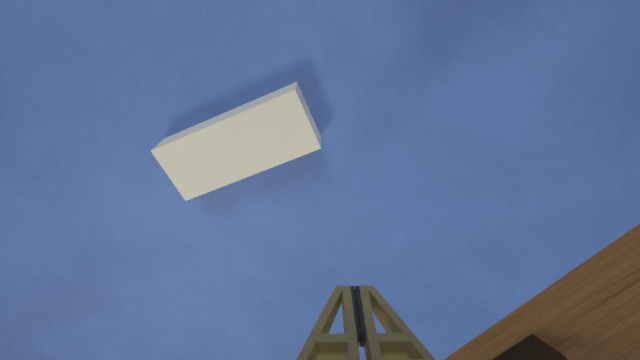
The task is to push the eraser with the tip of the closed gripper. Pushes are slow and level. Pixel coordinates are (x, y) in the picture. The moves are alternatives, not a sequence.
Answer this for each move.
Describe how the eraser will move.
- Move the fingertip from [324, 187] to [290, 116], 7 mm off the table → It slides, and turns counterclockwise by about 30° (seen from above).
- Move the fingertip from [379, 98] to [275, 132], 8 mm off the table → It slides along with almost no turn.
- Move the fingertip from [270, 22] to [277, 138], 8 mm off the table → It slides, and turns clockwise by about 30° (seen from above).
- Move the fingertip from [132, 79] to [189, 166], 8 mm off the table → It slides, and turns counterclockwise by about 25° (seen from above).
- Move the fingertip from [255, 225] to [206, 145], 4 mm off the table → It slides, and turns clockwise by about 30° (seen from above).
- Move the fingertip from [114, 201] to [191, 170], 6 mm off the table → It slides along with almost no turn.
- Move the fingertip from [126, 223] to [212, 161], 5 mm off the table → It slides along with almost no turn.
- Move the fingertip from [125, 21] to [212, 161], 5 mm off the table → It slides, and turns counterclockwise by about 30° (seen from above).
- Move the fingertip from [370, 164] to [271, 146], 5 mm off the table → It slides, and turns counterclockwise by about 15° (seen from above).
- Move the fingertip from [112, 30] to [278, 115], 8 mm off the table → It slides, and turns clockwise by about 20° (seen from above).
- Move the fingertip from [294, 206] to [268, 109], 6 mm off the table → It slides, and turns counterclockwise by about 40° (seen from above).
